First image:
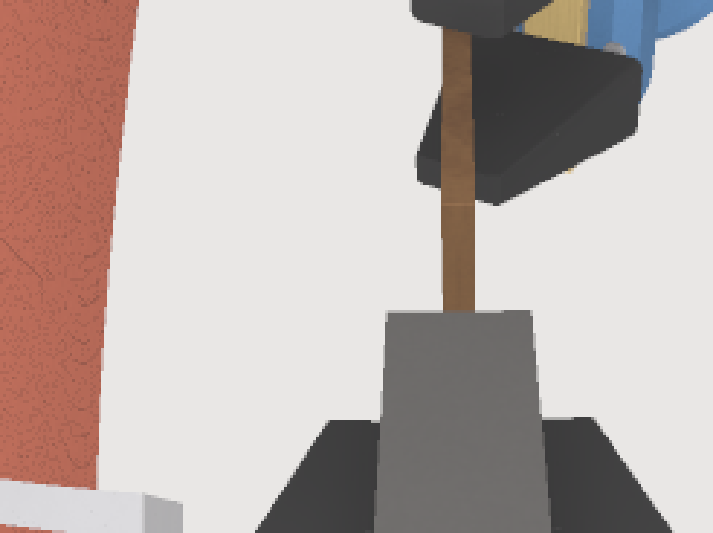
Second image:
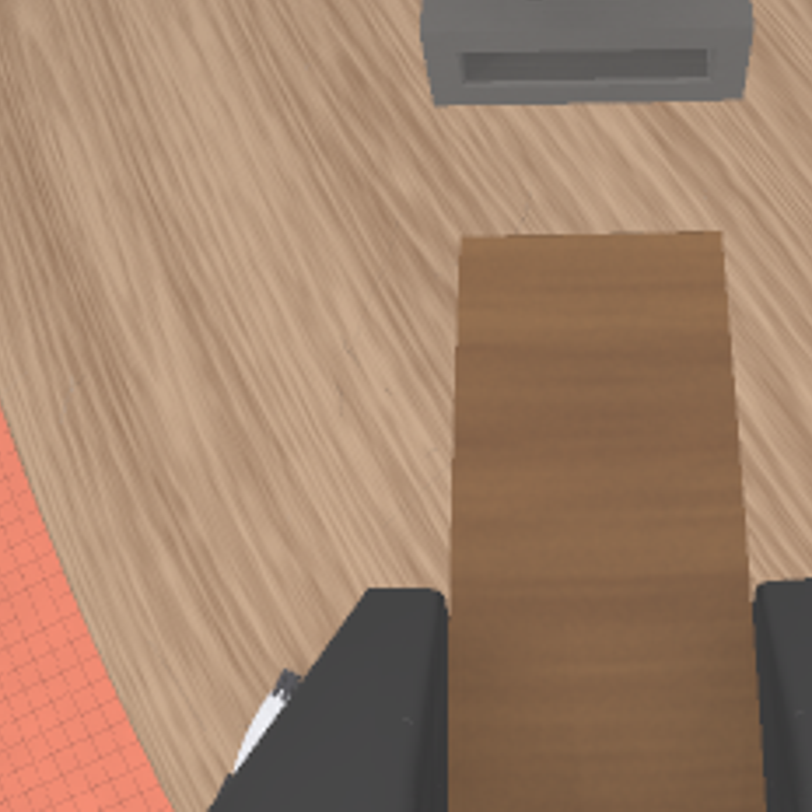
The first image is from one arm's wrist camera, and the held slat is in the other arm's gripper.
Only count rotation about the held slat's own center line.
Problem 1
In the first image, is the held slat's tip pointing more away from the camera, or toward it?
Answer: Toward

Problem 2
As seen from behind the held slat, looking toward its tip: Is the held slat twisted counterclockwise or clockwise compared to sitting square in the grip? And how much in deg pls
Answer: 0°

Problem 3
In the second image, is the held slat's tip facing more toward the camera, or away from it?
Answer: Away
